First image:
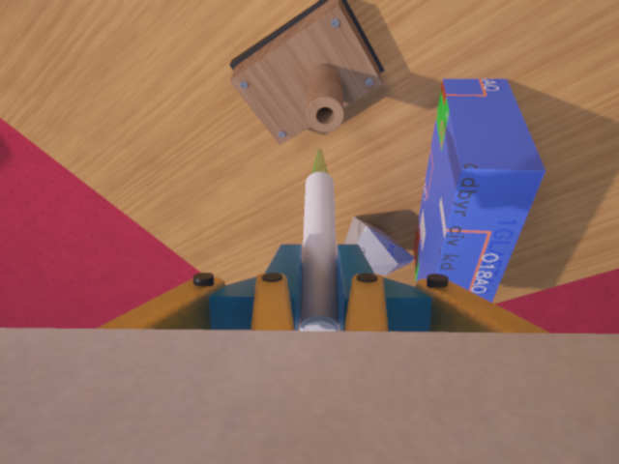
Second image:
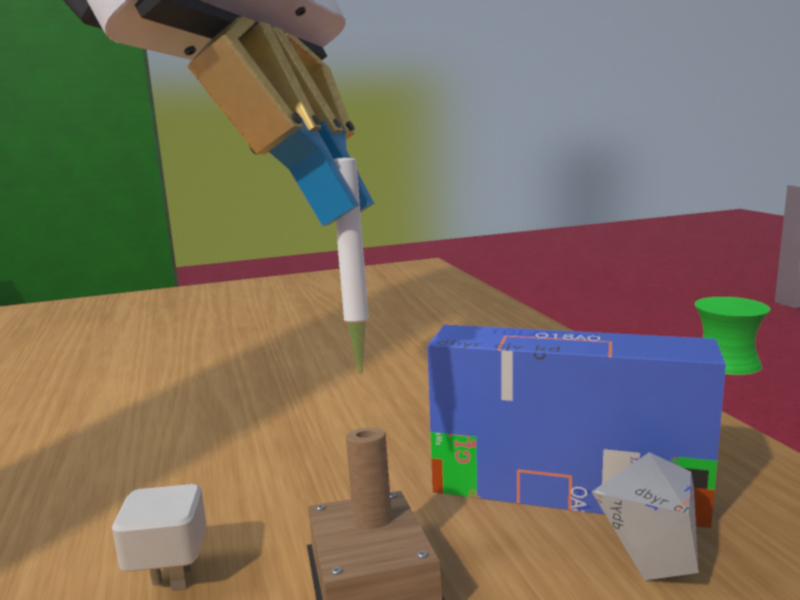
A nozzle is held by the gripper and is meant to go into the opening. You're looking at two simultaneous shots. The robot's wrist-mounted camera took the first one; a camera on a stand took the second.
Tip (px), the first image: [319, 149]
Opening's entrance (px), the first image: [325, 115]
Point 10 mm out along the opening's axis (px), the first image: [325, 126]
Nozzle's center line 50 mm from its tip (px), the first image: [319, 228]
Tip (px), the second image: [360, 373]
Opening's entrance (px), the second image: [365, 434]
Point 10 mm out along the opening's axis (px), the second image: [363, 412]
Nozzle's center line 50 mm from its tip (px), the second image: [351, 259]
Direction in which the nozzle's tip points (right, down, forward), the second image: [0.07, 0.98, 0.16]
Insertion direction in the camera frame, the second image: [0.07, 0.98, 0.16]
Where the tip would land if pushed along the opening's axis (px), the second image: [365, 436]
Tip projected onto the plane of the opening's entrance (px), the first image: [319, 117]
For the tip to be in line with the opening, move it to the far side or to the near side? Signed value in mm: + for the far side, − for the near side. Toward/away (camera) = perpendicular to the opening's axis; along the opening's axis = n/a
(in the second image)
3
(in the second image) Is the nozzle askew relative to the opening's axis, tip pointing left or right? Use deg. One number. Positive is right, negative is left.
0
